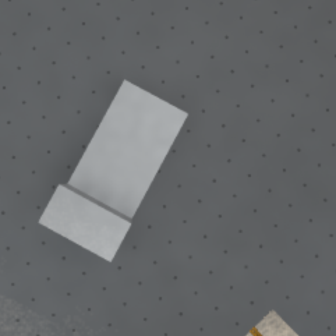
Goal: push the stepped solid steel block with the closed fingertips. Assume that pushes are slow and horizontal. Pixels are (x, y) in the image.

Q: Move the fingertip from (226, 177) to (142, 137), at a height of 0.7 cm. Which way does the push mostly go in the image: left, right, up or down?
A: left

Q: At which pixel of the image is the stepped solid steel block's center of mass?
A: (105, 189)

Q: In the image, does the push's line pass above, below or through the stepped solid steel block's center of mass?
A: Above it

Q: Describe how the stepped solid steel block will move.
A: It slides, and turns counterclockwise by about 30° (seen from above).
